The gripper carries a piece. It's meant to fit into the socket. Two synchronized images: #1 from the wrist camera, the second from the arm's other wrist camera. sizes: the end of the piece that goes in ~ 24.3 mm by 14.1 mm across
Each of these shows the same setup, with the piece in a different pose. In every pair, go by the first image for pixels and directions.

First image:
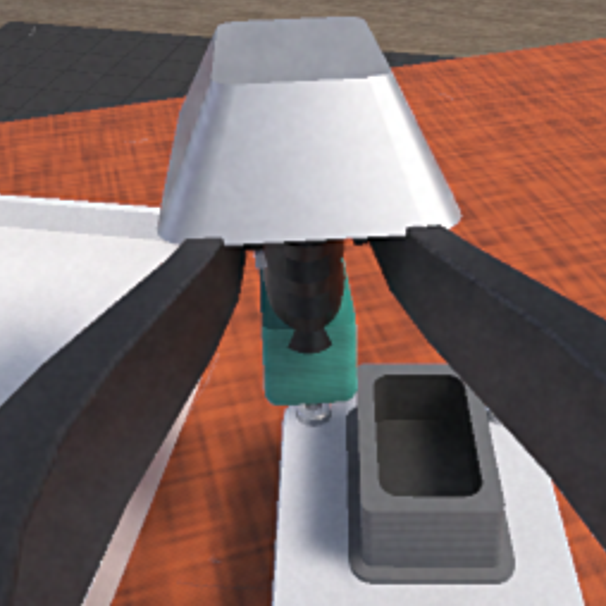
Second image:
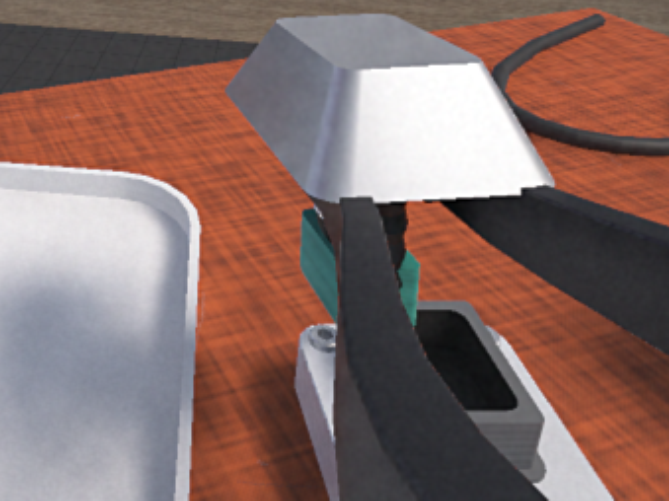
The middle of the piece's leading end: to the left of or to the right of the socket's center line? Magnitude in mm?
left, 19 mm

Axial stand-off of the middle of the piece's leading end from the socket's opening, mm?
12 mm

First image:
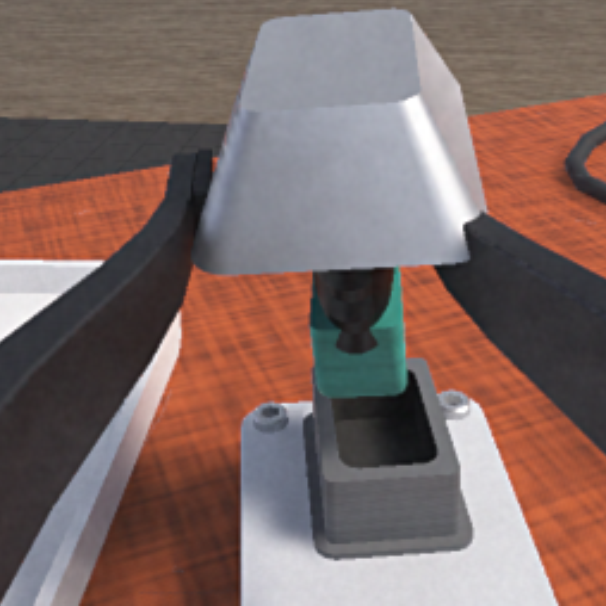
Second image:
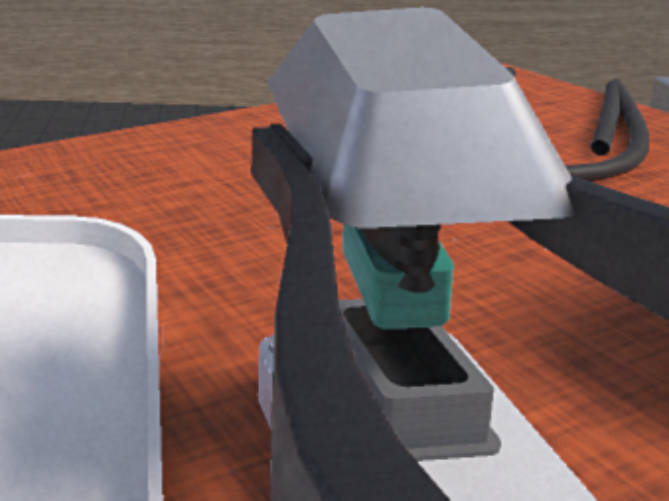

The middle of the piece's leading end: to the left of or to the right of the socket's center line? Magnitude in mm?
left, 3 mm

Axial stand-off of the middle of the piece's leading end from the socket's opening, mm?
13 mm

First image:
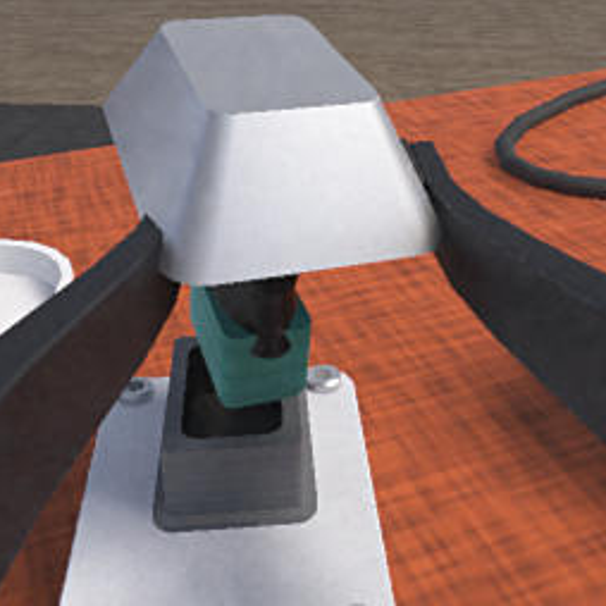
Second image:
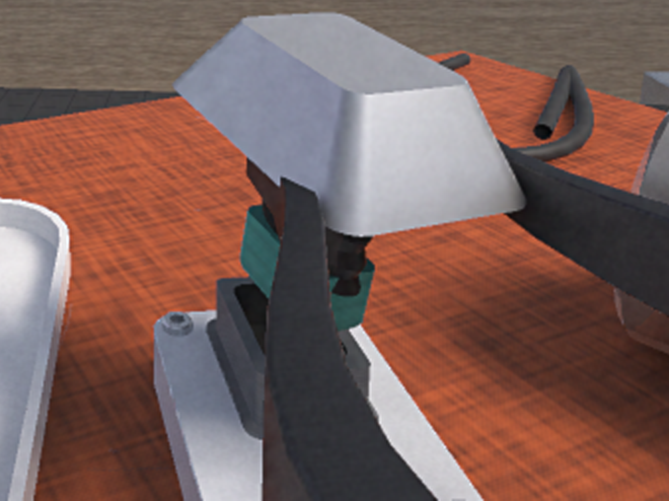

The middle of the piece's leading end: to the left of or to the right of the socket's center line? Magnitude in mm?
right, 2 mm

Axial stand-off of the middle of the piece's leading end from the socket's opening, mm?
5 mm

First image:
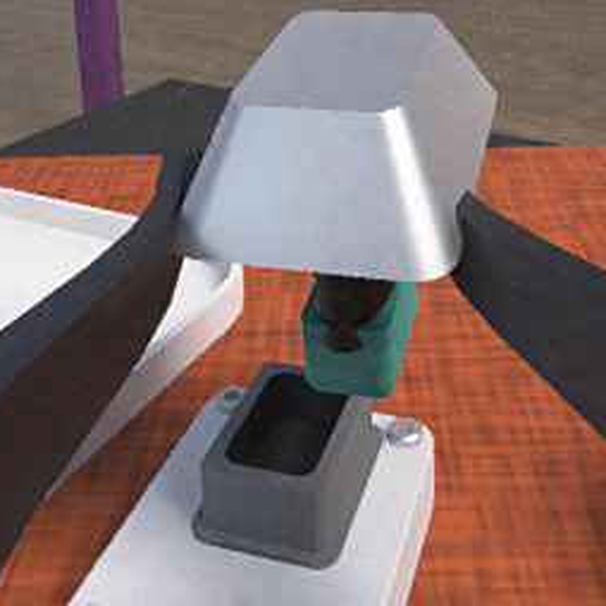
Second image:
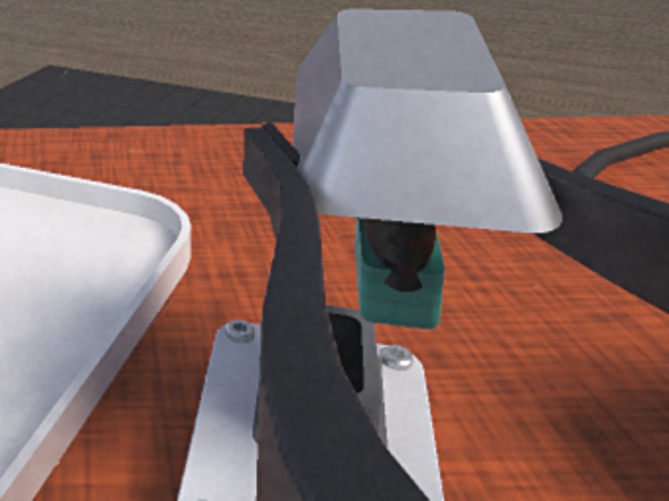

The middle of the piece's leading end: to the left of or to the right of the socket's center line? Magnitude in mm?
right, 13 mm

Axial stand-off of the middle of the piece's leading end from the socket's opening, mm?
15 mm
